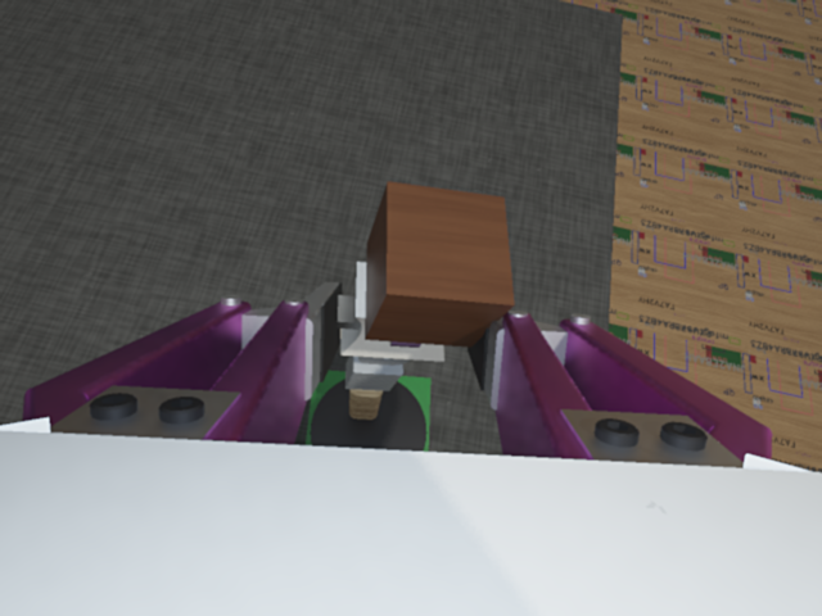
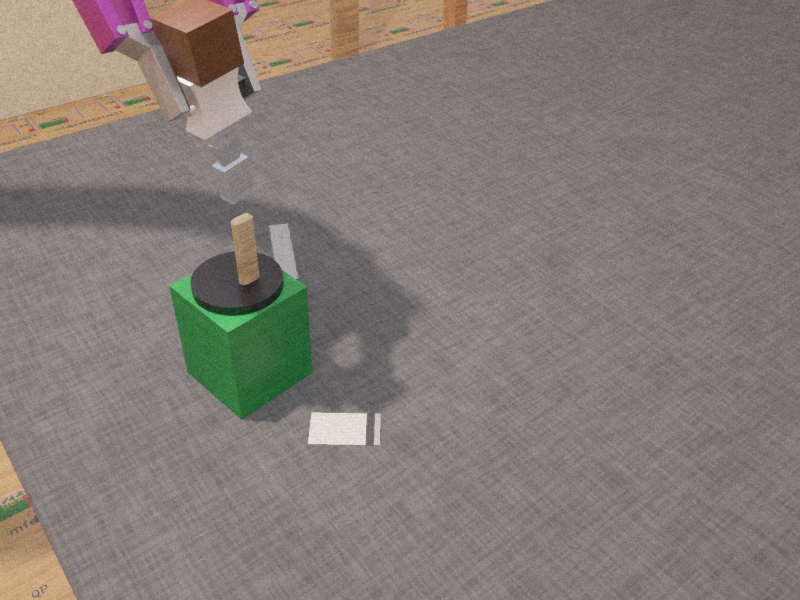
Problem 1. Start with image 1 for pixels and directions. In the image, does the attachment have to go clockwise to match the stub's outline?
Yes.
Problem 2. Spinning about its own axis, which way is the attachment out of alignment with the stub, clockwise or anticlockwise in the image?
It's out anticlockwise.
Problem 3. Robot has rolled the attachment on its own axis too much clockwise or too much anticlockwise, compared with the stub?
anticlockwise
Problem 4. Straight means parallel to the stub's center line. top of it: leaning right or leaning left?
right
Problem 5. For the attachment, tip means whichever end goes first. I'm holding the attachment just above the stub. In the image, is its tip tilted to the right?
No
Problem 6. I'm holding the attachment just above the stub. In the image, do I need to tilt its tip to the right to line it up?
Yes
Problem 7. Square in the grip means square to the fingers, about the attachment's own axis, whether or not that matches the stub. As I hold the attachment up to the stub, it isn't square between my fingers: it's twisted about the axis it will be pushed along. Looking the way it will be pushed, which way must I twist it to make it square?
Clockwise
